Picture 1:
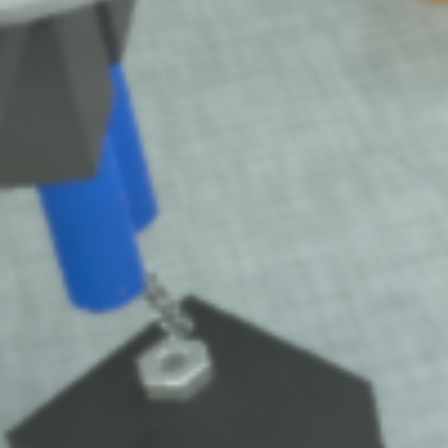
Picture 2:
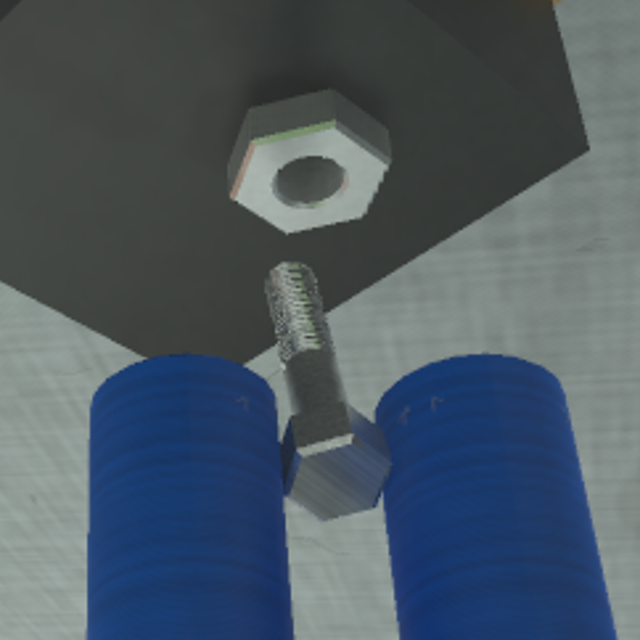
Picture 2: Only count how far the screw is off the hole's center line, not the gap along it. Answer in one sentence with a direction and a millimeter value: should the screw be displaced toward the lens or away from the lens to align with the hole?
It should be displaced 3 mm toward the lens.

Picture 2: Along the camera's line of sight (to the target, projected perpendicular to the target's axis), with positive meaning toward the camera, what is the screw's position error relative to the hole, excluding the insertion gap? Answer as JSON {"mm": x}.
{"mm": -3}

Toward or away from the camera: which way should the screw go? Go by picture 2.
Toward the camera

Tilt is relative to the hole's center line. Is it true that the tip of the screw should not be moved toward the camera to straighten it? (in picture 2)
No

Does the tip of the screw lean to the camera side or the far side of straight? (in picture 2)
It leans to the far side, by 20.7°.

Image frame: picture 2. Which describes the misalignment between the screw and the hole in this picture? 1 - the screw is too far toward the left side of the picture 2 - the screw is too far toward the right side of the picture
1

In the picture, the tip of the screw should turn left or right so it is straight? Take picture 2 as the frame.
right

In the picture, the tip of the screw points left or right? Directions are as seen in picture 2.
left
